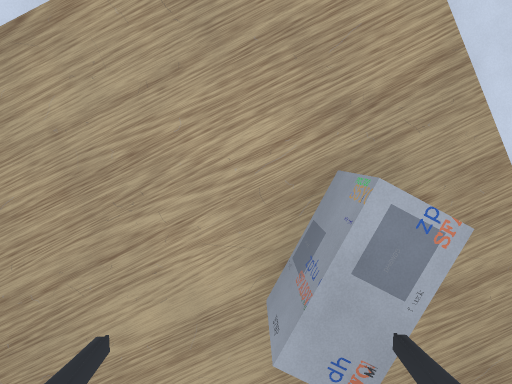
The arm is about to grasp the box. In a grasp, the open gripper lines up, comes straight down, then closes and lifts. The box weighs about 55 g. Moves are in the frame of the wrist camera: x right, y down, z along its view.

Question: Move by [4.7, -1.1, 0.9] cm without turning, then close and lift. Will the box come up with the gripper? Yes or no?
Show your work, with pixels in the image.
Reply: Open fingertips: [244, 302] and [506, 301]
Their height above the table: 6.4 cm
Way in: clear.
Between the pads: nothing. They close 0.4 cm short of it.
Answer: No

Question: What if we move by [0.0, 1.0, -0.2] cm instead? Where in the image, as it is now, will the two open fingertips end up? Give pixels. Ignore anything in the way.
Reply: [106, 374] and [395, 372]
